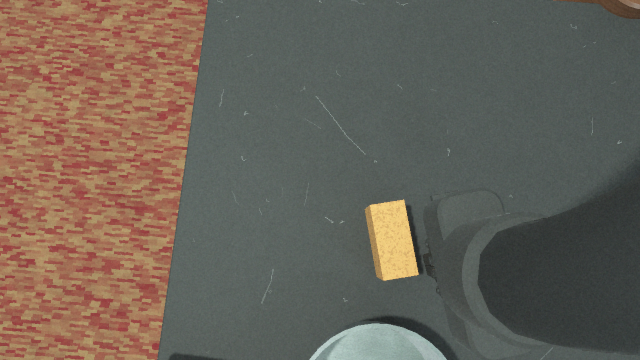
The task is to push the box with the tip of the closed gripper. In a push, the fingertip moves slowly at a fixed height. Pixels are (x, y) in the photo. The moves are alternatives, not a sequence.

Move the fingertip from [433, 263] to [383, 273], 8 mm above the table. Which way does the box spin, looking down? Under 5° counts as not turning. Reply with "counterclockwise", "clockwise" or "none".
clockwise

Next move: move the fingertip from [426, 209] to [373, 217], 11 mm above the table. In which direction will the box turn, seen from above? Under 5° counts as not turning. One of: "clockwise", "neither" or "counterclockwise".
counterclockwise

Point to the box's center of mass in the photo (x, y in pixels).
[389, 239]

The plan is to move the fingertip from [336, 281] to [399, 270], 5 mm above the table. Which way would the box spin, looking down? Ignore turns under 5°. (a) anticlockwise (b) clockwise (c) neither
a

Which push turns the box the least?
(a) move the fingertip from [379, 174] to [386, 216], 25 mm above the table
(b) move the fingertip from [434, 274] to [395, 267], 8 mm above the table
(a)

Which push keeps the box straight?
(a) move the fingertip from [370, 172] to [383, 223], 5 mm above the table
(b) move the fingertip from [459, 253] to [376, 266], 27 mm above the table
(a)
